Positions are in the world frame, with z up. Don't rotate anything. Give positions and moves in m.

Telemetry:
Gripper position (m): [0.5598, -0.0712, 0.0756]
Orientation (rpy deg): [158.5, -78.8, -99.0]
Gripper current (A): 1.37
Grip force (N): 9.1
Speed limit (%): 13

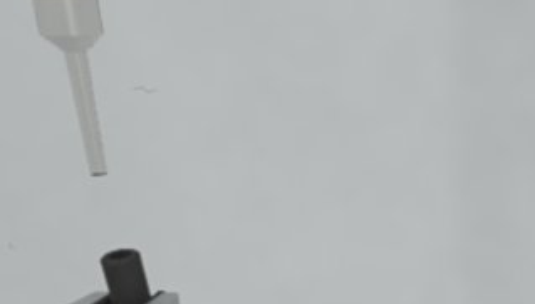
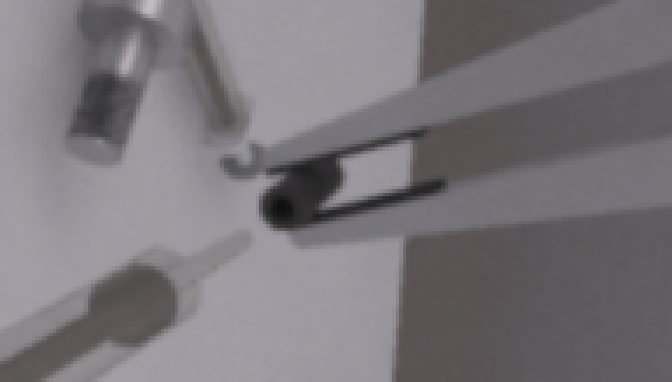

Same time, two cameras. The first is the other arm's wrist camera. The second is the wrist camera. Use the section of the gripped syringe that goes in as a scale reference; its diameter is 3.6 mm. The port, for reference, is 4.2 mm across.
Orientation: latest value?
[158.5, -78.8, -99.0]

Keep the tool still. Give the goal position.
[0.5598, -0.0712, 0.0756]
